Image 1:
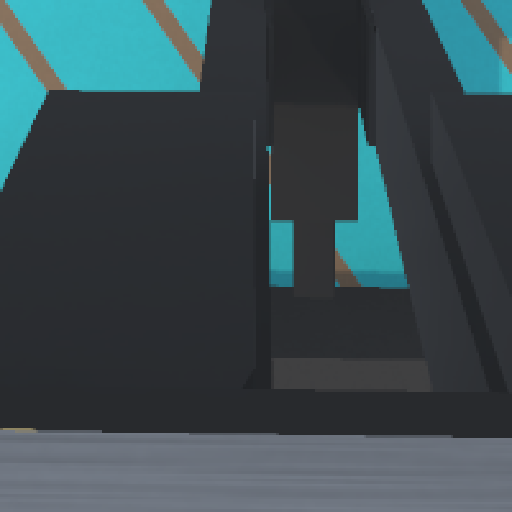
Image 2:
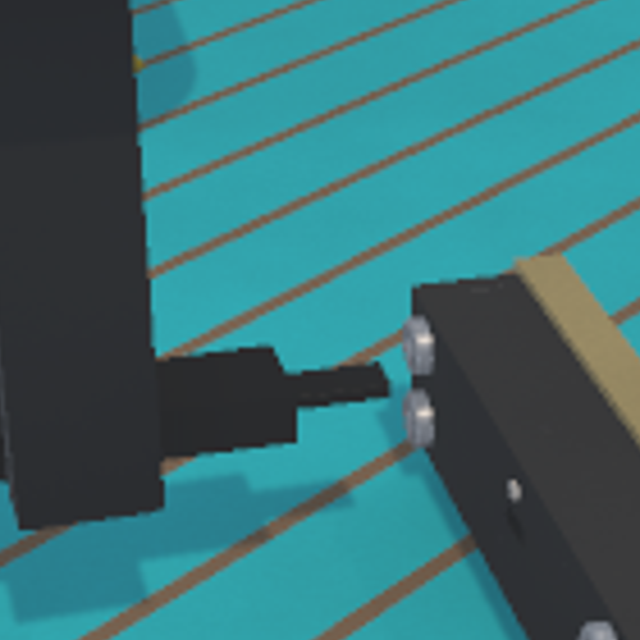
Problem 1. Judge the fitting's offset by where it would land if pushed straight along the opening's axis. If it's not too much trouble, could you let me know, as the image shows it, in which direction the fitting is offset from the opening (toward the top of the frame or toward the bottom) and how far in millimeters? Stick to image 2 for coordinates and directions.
Toward the top of the frame, 16 mm
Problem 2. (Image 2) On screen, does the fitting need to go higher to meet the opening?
No
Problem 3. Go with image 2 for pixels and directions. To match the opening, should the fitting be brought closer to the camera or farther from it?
Closer
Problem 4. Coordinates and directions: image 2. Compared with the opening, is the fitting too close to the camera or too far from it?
Too far
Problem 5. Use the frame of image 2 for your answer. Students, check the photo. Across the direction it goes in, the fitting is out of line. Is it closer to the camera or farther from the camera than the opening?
Farther
